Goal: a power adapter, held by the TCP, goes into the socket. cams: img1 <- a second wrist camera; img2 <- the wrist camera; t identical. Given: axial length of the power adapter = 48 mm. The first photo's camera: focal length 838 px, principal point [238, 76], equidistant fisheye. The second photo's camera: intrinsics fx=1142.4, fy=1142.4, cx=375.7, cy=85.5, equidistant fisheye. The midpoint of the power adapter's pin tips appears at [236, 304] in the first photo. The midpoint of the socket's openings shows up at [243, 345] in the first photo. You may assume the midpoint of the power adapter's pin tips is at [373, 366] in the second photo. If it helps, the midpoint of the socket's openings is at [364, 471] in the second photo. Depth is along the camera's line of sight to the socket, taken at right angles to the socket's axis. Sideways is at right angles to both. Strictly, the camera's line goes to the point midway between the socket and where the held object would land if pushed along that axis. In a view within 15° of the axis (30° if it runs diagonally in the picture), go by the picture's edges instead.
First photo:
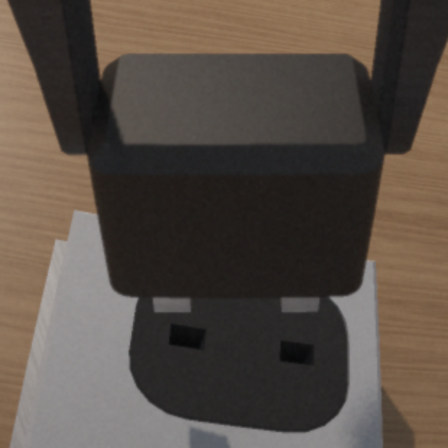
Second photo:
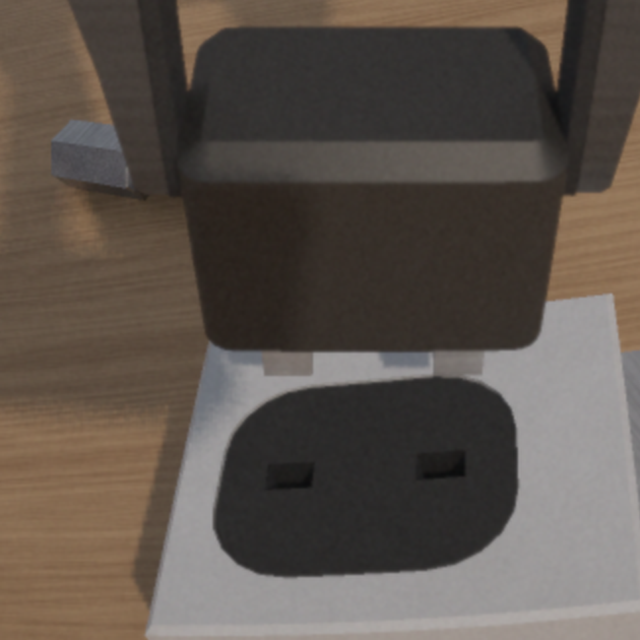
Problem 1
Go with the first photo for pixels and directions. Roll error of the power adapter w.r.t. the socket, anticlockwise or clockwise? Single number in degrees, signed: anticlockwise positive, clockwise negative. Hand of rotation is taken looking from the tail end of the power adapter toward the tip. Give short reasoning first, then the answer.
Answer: Across its tip, its midline runs from [155, 304] to [317, 303]
Matched to the socket, that would run from [155, 300] to [317, 307]
So it's rolled about 3° anticlockwise
=> 3

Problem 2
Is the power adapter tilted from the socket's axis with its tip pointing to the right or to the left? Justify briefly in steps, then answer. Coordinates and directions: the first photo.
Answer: Tip at [236, 304]
30 mm back along its center line: [235, 188]
If it were straight, that would be at [277, 204]
The difference has a component of 44.9 px to the left
At about 6.75 px/mm, that's 44.9 / 6.75 = 6.7 mm
Its tail end leans asin(6.7 / 30) = 13° that way, so its tip points to the right
=> right

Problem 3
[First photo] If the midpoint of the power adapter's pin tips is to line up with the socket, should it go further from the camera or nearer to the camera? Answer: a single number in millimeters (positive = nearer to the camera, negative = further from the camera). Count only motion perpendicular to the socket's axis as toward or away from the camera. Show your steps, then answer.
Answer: The first photo: tip at [236, 304], socket at [243, 345]
The second photo: tip at [373, 366], socket at [364, 471]
Let g be the gap along the axis, d the offset away from the first photo's camera, and s the offset to the right in the first photo
s ≈ -4.2 mm
In the first photo it looks 6.0 mm out along the axis: 0.49 g + 0.87 d + 0.02 s = 6.0
In the second photo it looks 12.6 mm out along the axis: 0.63 g - 0.63 d + 0.47 s = 12.6
Solving: g = 19.3 mm, d = -3.9 mm
=> -3.9

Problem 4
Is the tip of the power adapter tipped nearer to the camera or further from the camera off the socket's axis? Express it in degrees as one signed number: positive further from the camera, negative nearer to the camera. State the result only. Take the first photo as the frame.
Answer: -1

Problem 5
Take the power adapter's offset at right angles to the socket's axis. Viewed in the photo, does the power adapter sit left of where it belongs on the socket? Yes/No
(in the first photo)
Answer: Yes

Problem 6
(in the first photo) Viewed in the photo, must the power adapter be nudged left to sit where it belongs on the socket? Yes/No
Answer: No
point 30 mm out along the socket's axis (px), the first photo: [280, 265]
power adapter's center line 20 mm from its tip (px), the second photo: [372, 265]
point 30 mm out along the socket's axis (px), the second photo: [313, 329]
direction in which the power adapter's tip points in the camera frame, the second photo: [0.00, 0.78, 0.63]
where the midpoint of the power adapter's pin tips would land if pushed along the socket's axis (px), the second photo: [400, 454]
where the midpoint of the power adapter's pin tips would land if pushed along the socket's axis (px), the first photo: [216, 353]
